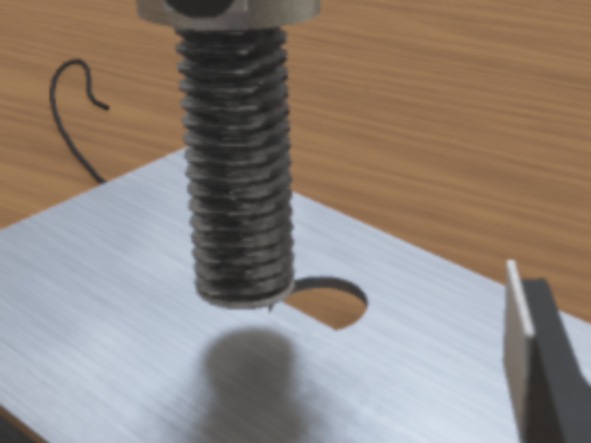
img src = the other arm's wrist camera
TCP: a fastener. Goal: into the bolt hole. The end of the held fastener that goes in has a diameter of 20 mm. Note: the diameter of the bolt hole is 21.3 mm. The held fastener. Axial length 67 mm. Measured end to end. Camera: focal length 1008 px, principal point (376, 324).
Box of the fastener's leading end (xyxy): [198, 268, 291, 310]
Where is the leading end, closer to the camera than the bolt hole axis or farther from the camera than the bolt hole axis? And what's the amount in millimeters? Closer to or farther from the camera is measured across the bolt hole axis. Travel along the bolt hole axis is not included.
Closer, 10.0 mm
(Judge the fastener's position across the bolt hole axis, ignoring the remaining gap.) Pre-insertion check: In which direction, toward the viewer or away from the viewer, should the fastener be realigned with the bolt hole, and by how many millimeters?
Away from the viewer, 10.0 mm
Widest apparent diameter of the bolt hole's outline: 100 px
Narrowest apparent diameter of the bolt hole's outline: 57 px
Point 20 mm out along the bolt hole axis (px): (314, 221)
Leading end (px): (245, 288)
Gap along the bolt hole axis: 11.8 mm
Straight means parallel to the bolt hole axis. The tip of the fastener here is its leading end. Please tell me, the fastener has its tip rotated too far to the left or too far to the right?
Too far to the left.
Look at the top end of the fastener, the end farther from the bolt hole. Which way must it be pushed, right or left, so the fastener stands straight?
Left
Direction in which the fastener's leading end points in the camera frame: [-0.01, 0.88, 0.48]
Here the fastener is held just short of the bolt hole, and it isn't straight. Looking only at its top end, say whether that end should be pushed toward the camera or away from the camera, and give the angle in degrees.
Toward the camera, 8°
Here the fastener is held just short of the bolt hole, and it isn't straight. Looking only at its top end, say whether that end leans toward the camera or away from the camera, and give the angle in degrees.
Away from the camera, 8°
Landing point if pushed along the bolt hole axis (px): (250, 336)
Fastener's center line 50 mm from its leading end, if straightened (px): (220, 39)
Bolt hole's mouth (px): (318, 303)
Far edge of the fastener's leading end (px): (245, 268)
